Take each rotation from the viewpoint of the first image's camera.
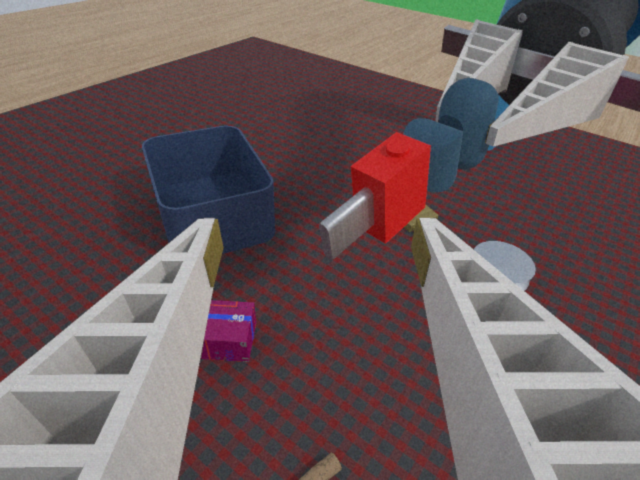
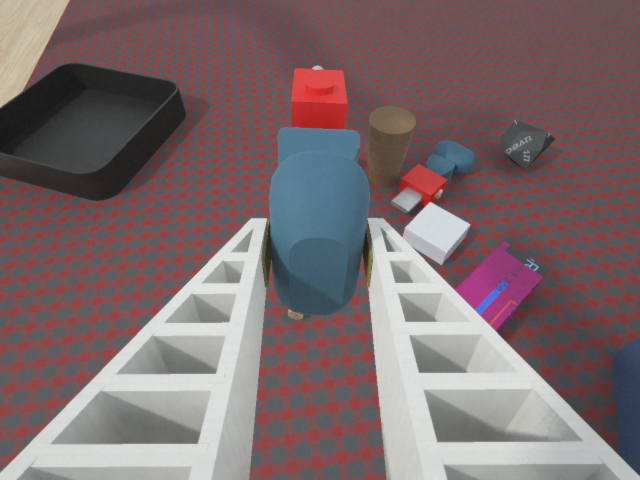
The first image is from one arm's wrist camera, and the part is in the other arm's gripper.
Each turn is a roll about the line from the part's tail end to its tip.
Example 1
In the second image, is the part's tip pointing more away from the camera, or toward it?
away
